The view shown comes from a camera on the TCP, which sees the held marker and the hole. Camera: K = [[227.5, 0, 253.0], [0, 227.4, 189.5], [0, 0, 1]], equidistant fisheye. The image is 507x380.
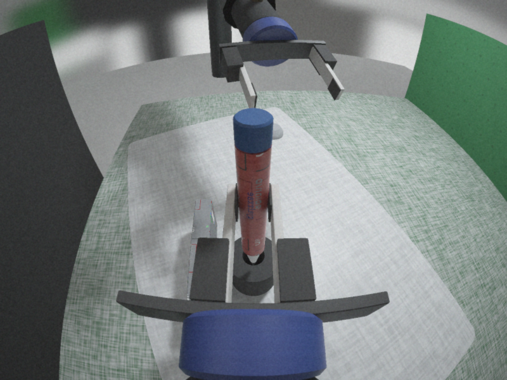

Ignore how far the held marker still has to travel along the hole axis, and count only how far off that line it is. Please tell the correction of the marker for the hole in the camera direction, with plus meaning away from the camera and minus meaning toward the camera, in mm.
+13.4 mm
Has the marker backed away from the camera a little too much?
No
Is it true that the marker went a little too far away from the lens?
No
